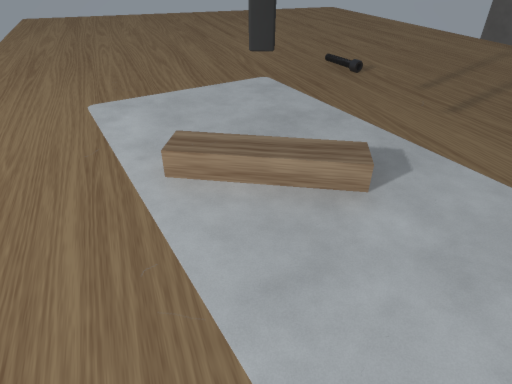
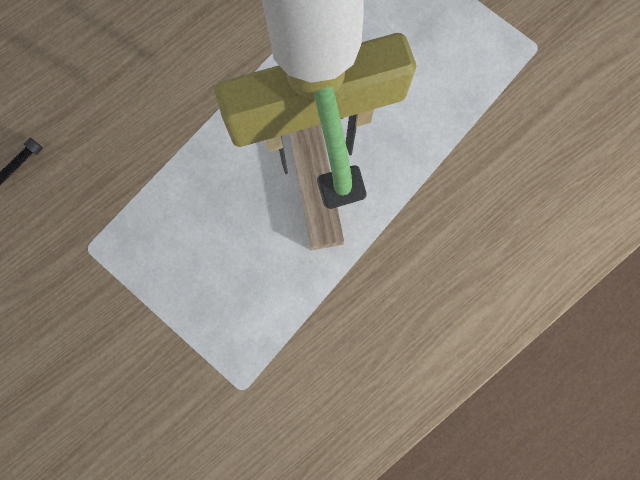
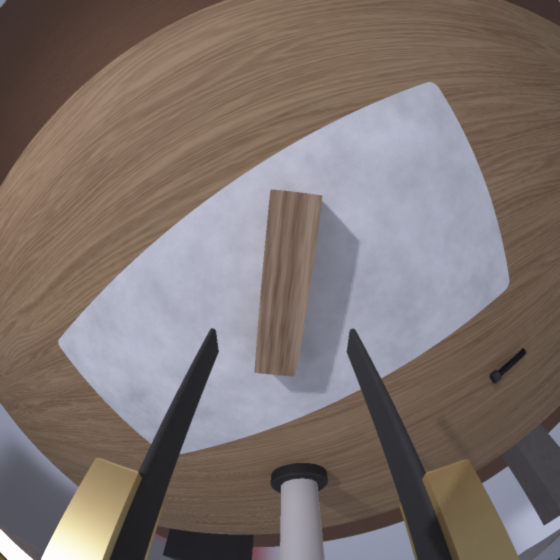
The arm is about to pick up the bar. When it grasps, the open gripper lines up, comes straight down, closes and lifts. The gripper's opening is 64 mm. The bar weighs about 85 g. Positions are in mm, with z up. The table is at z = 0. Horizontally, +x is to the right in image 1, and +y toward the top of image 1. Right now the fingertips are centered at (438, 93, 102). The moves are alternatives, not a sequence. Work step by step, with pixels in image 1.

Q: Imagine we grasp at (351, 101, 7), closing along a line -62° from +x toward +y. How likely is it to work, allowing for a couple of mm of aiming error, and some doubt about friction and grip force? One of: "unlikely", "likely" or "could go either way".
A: Open fingertips: (144, 144) and (164, 177)
Their height above the table: 7 mm
Way in: clear.
The fingers overlap it by 16 mm from their tips.
They only catch its edge, so the first finger pushes it aside.
Answer: unlikely

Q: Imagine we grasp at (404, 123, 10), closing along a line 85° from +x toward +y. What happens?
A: Open fingertips: (214, 163) and (226, 130)
Their height above the table: 10 mm
Way in: a finger hits the bar at (204, 148).
Answer: A finger hits the bar on the way in.

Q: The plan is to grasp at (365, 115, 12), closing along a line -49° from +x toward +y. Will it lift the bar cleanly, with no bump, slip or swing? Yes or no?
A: Open fingertips: (155, 135) and (194, 161)
Their height above the table: 12 mm
Way in: a finger hits the bar at (186, 151).
Answer: No

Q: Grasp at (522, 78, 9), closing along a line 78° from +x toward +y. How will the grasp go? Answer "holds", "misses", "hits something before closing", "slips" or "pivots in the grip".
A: Open fingertips: (371, 196) and (366, 154)
Their height above the table: 9 mm
Way in: clear.
The fingers overlap it by 14 mm from their tips.
Width at the pads: 37 mm
Once gripped, the pads press on it head-on.
Weight: about 85 g
Center of mass: (266, 159), 77 mm horizontally from the middle of where it's gripped
The pads can hold that.
Answer: holds

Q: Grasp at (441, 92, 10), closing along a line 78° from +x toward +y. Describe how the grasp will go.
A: Open fingertips: (255, 184) and (270, 145)
Their height above the table: 10 mm
Way in: clear.
The fingers overlap it by 14 mm from their tips.
Width at the pads: 38 mm
Once gripped, the pads press on it head-on.
Weight: about 85 g
Center of mass: (266, 159), 2 mm horizontally from the middle of where it's gripped
The pads can hold that.
Answer: It's held firmly, and lifts cleanly.

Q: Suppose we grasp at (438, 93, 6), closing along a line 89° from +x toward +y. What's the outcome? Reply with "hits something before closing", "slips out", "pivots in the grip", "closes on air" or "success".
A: Open fingertips: (259, 188) and (259, 149)
Their height above the table: 6 mm
Way in: clear.
The fingers overlap it by 18 mm from their tips.
Width at the pads: 38 mm
Once gripped, the pads press on it about 5° from head-on.
Weight: about 85 g
Center of mass: (266, 159), 5 mm horizontally from the middle of where it's gripped
The pads can hold that.
Answer: success

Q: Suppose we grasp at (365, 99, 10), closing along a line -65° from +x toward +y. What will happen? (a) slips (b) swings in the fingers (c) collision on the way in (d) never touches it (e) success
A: Open fingertips: (160, 141) and (180, 176)
Their height above the table: 10 mm
Way in: clear.
The fingers overlap it by 13 mm from their tips.
They meet a corner or a slope.
That's too steep for friction to hold.
Answer: a
